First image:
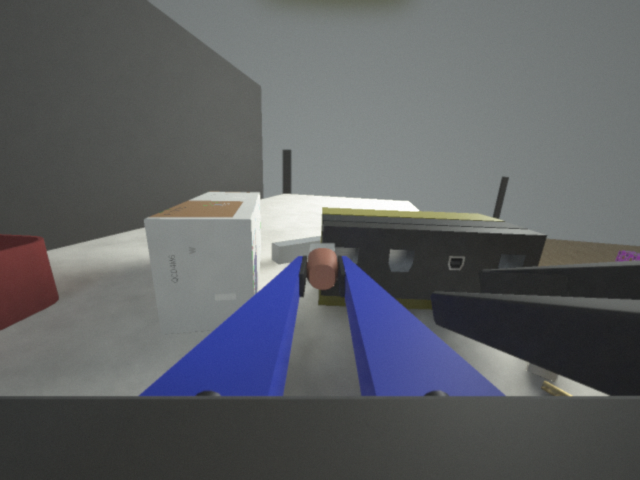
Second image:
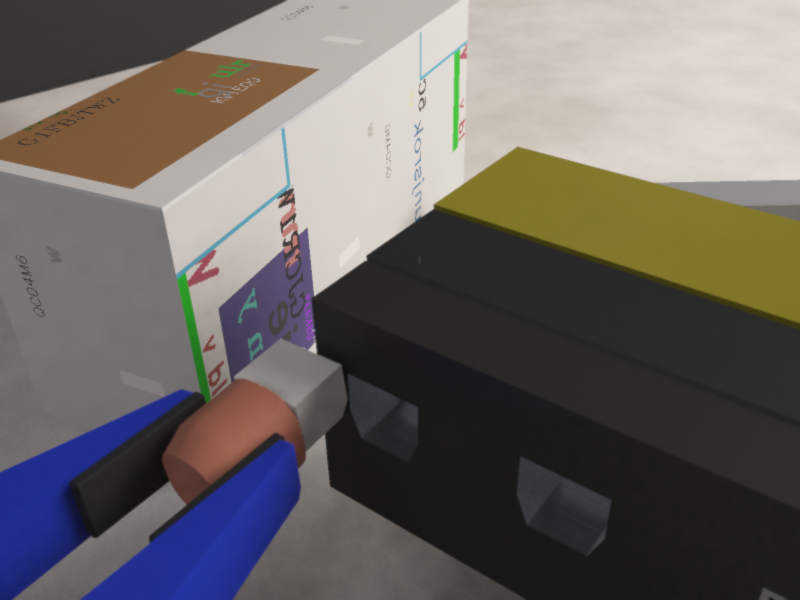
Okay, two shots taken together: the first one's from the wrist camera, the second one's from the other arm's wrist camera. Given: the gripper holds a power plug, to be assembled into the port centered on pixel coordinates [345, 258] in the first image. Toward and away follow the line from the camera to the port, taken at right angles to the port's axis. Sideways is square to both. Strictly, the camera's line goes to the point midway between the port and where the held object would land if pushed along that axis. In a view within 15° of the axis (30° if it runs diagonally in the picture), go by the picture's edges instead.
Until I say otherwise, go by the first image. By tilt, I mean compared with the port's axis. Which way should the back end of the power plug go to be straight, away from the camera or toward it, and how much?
Toward the camera, 4 degrees.
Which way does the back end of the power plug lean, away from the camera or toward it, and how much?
Away from the camera, 4 degrees.
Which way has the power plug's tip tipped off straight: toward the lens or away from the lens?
Toward the lens, by 4°.
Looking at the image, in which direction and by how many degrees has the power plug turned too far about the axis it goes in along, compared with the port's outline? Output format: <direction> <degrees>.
counterclockwise 2
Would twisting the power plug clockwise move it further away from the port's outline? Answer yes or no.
No
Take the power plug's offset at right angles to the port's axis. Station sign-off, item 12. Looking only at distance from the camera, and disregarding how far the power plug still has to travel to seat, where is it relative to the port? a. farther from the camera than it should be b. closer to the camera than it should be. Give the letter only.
b
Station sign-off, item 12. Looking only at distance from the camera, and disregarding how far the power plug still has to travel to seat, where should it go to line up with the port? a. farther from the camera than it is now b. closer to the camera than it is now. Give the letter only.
a
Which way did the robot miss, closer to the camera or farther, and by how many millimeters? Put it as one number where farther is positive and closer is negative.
-5.9 mm
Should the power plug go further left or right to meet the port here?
right
